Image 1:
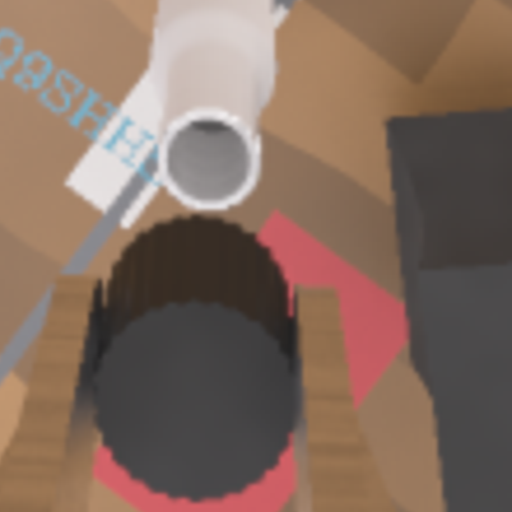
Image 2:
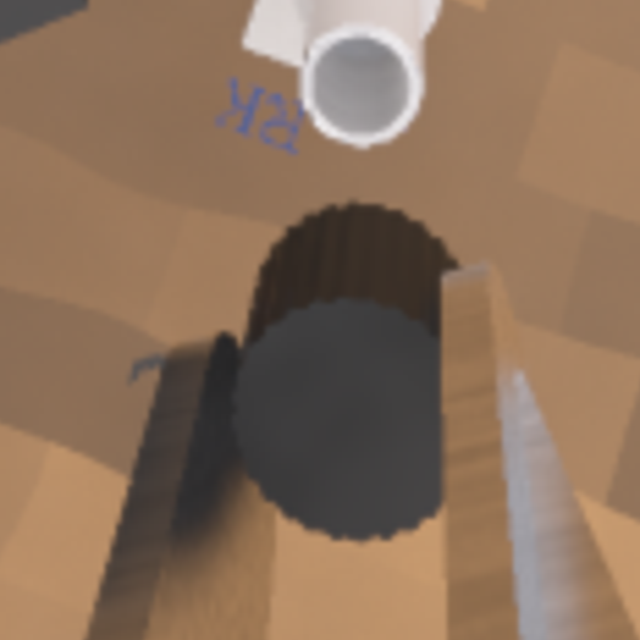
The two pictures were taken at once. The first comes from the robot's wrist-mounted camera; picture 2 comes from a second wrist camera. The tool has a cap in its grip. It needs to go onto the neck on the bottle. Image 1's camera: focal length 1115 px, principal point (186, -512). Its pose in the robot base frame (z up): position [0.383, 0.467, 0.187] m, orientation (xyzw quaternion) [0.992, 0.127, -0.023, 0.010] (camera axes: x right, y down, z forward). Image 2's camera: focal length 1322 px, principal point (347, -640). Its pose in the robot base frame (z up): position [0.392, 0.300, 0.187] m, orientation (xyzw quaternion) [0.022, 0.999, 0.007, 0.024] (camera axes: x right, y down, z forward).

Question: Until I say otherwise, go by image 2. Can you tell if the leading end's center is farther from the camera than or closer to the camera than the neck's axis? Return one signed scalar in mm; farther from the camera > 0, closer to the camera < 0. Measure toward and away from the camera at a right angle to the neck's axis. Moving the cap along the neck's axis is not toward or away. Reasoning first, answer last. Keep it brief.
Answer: Image 2: leading end at (362, 311), neck at (360, 86)
Image 1: leading end at (197, 304), neck at (208, 160)
Let g be the gap along the axis, d the offset away from image 2's camera, and s the offset to the right in image 2
s ≈ 1.4 mm
In image 2 it looks 17.0 mm out along the axis: 0.5 g + 0.87 d - 0.01 s = 17.0
In image 1 it looks 12.7 mm out along the axis: 0.53 g - 0.81 d - 0.26 s = 12.7
Solving: g = 29.0 mm, d = 2.9 mm
=> 2.9

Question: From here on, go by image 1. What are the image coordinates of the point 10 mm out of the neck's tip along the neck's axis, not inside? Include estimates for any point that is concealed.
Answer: (206, 212)

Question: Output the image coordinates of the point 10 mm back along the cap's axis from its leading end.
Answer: (195, 386)

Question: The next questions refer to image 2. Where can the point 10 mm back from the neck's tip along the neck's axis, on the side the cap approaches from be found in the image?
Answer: (356, 141)

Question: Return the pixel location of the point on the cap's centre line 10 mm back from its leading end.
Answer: (353, 403)

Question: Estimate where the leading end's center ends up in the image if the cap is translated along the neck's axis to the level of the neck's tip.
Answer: (372, 114)

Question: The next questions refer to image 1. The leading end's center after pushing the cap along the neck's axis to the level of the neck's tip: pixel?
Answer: (206, 135)
